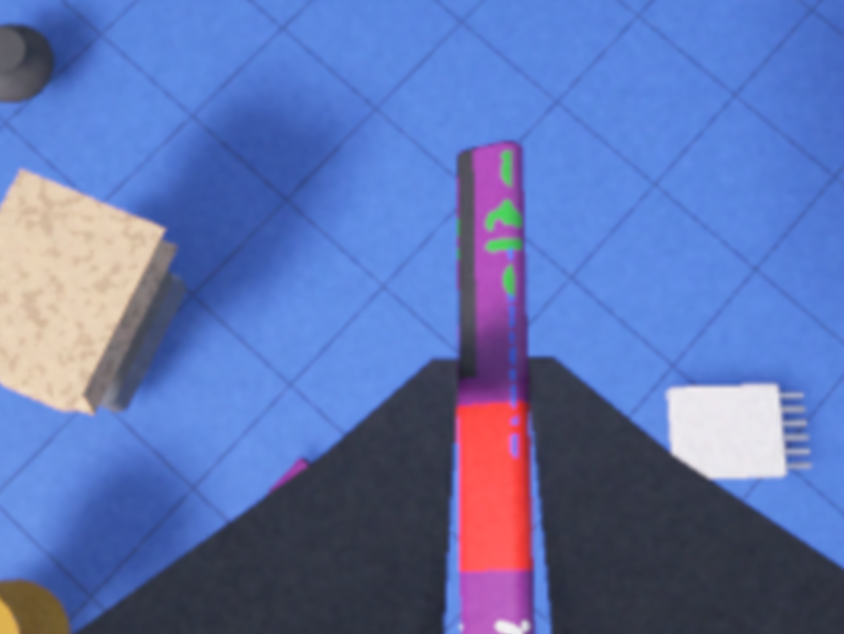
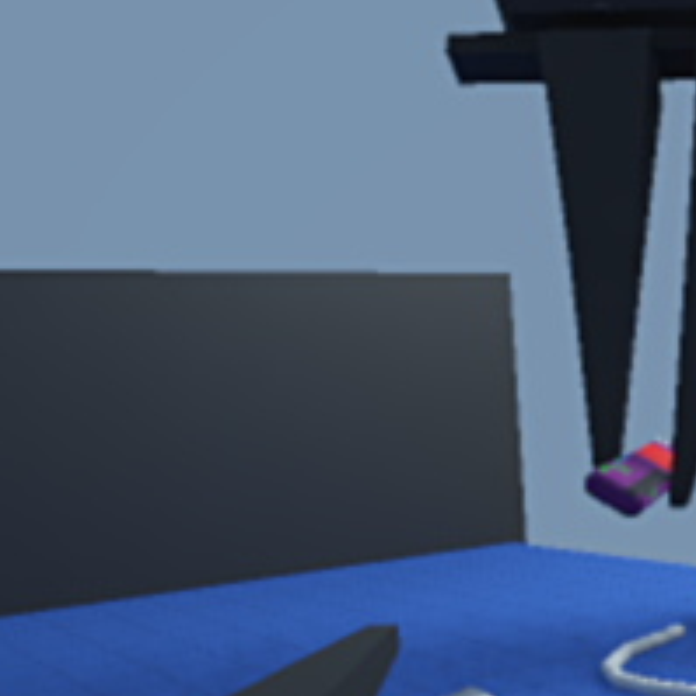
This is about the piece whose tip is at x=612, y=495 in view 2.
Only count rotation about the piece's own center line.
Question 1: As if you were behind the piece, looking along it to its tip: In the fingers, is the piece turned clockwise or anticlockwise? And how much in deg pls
anticlockwise, 29°
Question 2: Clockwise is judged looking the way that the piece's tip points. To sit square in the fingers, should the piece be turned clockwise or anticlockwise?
clockwise
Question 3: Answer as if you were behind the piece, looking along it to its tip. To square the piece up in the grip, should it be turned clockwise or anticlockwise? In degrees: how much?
clockwise, 29°
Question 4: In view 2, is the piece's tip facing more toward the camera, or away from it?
toward
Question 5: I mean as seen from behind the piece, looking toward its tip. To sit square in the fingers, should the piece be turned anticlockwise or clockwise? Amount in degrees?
clockwise, 29°
